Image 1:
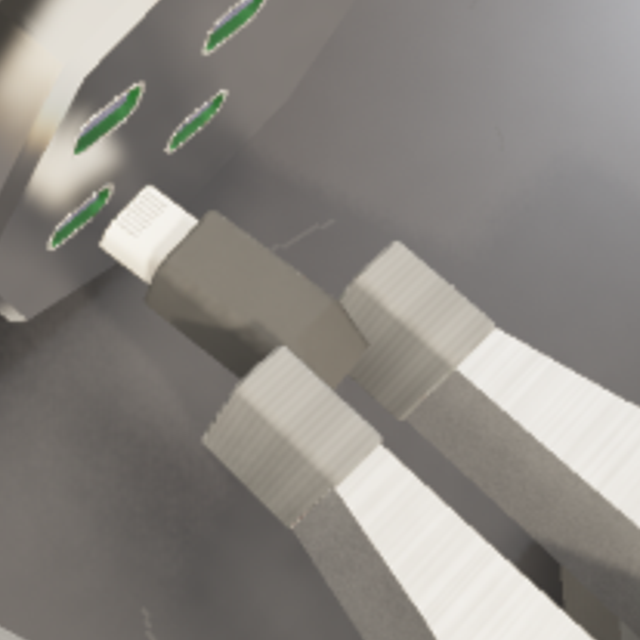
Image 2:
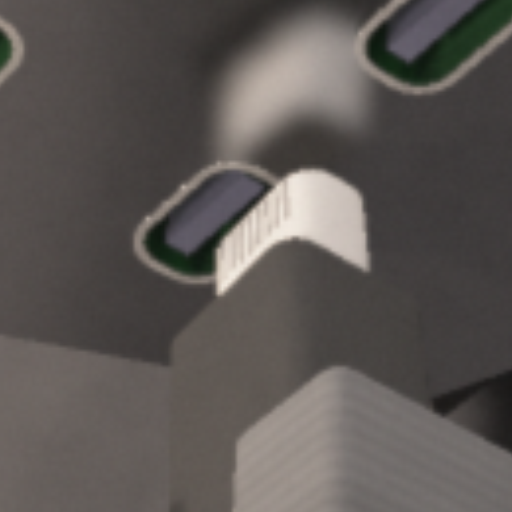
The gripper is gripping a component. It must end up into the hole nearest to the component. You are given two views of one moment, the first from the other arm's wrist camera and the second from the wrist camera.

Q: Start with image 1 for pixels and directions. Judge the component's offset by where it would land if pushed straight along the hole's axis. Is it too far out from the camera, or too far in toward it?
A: Too far out from the camera, 5 mm.
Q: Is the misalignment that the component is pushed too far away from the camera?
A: Yes
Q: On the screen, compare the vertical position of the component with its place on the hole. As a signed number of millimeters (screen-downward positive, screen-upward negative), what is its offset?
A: -4 mm
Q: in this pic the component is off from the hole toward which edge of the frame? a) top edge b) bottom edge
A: a
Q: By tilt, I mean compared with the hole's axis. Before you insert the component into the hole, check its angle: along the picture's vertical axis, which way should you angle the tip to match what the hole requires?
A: Up
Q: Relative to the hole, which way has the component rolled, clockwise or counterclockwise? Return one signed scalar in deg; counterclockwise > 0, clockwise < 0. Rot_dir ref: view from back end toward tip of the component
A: +0.3
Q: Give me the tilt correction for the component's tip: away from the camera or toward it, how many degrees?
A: Away from the camera, 2.3°
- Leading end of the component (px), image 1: [125, 215]
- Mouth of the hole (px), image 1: [80, 216]
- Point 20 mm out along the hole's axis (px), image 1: [191, 318]
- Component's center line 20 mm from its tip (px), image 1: [244, 306]
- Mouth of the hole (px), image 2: [215, 223]
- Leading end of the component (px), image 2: [290, 227]
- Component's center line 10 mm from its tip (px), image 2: [296, 337]
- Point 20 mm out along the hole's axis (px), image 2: [200, 468]
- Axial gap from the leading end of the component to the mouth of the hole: 3 mm
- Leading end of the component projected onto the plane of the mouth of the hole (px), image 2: [290, 191]
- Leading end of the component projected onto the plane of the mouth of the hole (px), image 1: [107, 200]
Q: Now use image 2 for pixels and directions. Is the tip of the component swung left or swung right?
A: It's swung left.
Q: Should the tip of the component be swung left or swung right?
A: It should be swung right.
